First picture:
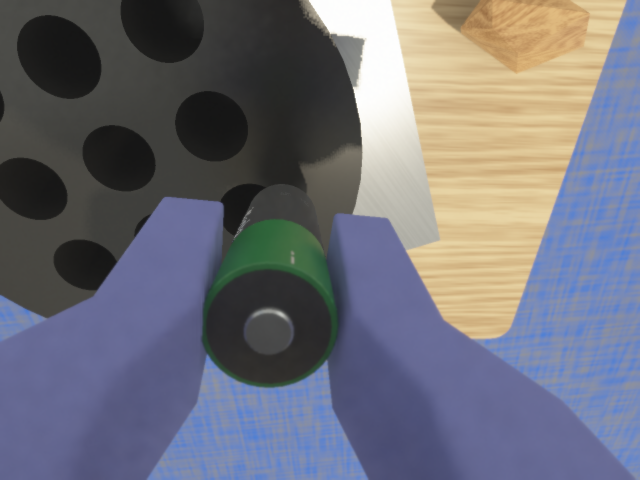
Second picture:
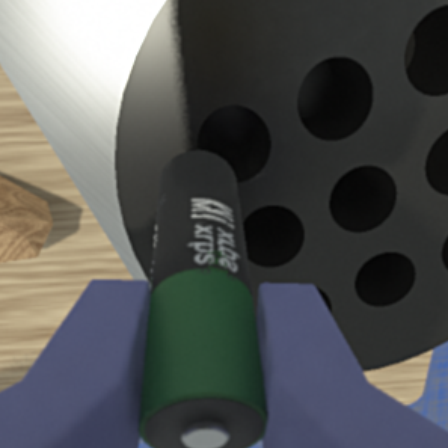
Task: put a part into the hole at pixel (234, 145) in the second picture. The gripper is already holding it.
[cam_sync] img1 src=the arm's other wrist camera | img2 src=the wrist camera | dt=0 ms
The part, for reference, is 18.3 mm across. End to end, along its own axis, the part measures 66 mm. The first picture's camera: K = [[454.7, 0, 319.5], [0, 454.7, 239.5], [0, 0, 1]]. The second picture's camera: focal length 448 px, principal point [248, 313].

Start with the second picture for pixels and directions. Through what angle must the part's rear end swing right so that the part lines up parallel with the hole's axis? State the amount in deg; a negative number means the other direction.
-2
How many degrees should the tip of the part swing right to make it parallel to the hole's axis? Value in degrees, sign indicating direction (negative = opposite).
2
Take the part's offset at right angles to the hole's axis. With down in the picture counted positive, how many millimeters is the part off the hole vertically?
6.4 mm
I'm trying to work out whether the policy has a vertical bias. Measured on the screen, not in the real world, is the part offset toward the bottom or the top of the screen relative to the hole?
Bottom
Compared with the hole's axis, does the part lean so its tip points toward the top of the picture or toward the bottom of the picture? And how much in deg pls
15 degrees up
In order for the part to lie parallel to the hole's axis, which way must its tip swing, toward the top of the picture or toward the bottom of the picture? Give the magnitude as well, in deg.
15 degrees down
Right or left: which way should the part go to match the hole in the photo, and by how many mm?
Right, 9.2 mm
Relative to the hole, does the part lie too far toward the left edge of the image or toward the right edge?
It lies too far toward the left edge.
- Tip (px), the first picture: [282, 217]
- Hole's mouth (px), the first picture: [251, 213]
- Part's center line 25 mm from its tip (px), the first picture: [279, 243]
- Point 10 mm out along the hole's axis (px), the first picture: [248, 229]
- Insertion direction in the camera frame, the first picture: [-0.06, -0.52, 0.85]
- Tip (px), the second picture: [198, 186]
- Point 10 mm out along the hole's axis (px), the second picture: [235, 153]
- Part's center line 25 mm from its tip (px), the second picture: [200, 251]
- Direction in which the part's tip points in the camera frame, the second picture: [-0.09, -0.72, 0.69]
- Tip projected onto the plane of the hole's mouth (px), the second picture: [200, 171]
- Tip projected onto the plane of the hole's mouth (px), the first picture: [282, 195]
